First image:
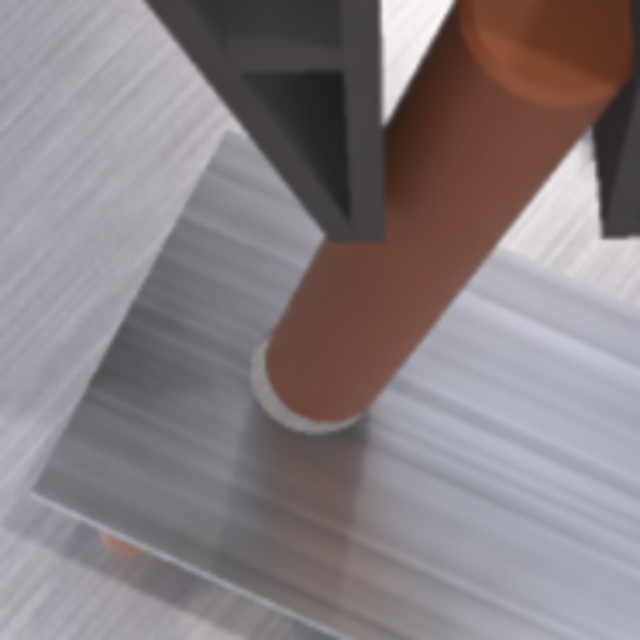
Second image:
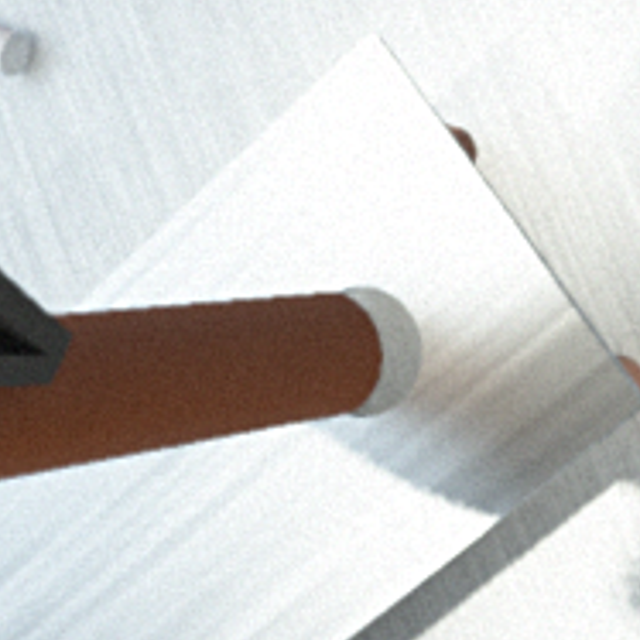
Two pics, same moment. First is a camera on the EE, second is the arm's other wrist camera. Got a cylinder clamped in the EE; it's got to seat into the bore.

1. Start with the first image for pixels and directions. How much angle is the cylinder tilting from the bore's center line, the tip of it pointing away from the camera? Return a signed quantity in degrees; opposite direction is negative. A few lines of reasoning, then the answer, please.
Tip at (324, 365)
50 mm back along its center line: (492, 109)
If it were straight, that would be at (385, 38)
The difference has a component of 45.6 px closer to the camera
At about 15.03 px/mm, that's 45.6 / 15.03 = 3.0 mm
Its back end leans asin(3.0 / 50) = 3° that way, so its tip points farther from the camera
Answer: 3

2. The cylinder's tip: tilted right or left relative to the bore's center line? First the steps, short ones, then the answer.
Tip at (324, 365)
50 mm back along its center line: (492, 109)
If it were straight, that would be at (385, 38)
The difference has a component of 117.9 px right
At about 17.78 px/mm, that's 117.9 / 17.78 = 6.6 mm
Its back end leans asin(6.6 / 50) = 8° that way, so its tip points left
Answer: Left

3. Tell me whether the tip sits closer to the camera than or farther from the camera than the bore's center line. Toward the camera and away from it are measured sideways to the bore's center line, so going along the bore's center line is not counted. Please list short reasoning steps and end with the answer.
The first image: tip at (324, 365), bore at (315, 372)
The second image: tip at (332, 353), bore at (361, 351)
Let g be the gap along the axis, d the offset away from the first image's camera, and s the offset to the right in the first image
s ≈ 0.7 mm
In the first image it looks 0.7 mm out along the axis: 0.37 g + 0.93 d - 0.01 s = 0.7
In the second image it looks 2.2 mm out along the axis: 0.42 g - 0.71 d + 0.56 s = 2.2
Solving: g = 3.3 mm, d = -0.6 mm
Answer: Closer

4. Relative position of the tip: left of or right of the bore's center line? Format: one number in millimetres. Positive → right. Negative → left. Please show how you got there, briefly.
Tip at (324, 365), bore at (315, 372)
Gap along the axis ≈ 3.4 mm
Pushed straight in, it lands at (321, 381)
Its miss has a component of 8.0 px right
Scale that way ≈ 12.33 px/mm
Offset = 8.0 / 12.33 = 0.6 mm
Answer: 0.6
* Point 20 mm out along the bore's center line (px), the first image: (333, 270)
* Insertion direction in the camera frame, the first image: [-0.05, 0.32, 0.95]
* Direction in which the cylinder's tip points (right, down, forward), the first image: [-0.17, 0.24, 0.96]
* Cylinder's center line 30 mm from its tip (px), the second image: (75, 388)
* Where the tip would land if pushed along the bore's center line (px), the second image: (351, 353)

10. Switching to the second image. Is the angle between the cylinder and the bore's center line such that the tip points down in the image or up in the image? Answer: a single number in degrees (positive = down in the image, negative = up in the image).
-4

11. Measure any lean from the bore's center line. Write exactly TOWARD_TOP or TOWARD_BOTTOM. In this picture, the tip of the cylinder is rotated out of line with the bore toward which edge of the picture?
TOWARD_TOP
